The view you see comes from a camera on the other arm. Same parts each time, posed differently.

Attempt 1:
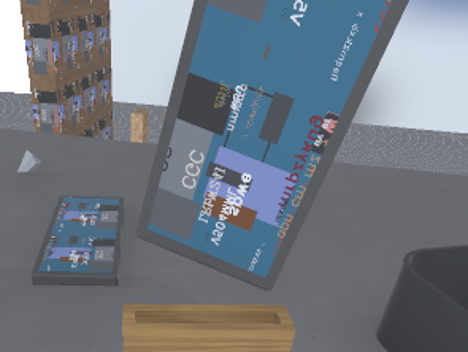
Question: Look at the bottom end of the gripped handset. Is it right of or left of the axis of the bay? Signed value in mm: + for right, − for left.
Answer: -3.6
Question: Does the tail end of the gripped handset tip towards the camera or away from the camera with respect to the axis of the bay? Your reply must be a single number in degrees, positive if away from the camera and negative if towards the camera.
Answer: 2
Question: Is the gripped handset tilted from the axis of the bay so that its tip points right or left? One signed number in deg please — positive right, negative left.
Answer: -13
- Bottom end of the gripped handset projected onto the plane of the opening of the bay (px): (199, 303)

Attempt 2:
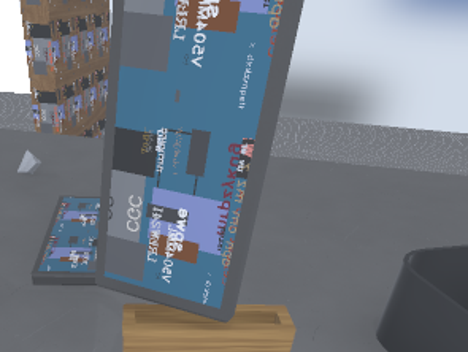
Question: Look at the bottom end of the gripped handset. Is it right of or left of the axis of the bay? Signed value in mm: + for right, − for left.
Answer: -17.1
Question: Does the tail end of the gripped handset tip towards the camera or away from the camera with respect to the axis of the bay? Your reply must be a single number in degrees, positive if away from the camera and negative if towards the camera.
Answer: 11
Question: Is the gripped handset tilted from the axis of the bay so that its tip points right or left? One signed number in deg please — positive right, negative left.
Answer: -5
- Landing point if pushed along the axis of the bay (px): (161, 314)
